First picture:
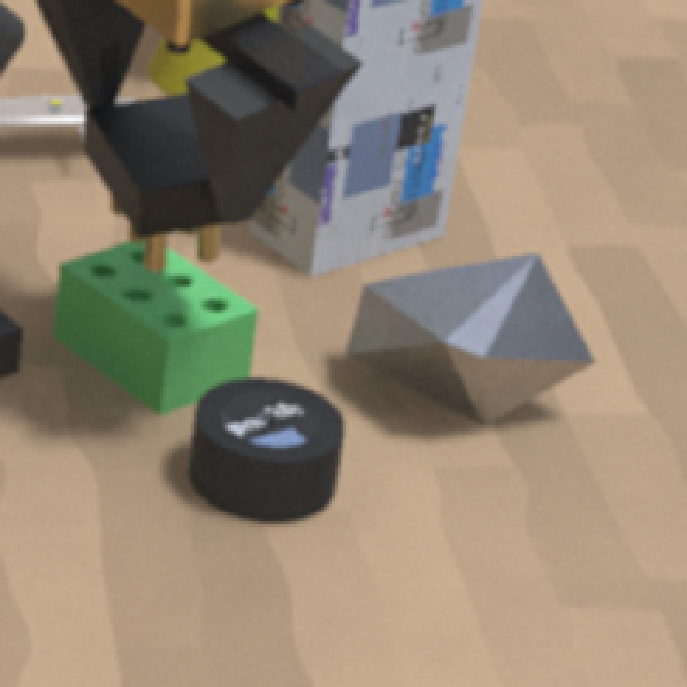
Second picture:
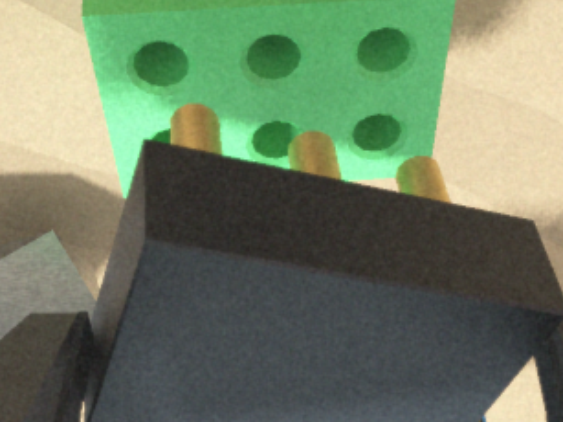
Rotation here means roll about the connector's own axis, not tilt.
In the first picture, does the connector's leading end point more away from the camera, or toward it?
away
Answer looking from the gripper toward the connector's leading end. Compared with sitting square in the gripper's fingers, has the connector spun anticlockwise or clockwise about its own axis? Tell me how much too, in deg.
clockwise, 21 degrees
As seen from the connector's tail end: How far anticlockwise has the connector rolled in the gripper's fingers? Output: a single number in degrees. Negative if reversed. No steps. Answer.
-21
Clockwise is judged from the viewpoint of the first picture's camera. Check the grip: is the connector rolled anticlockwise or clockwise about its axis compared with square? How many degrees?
clockwise, 21 degrees
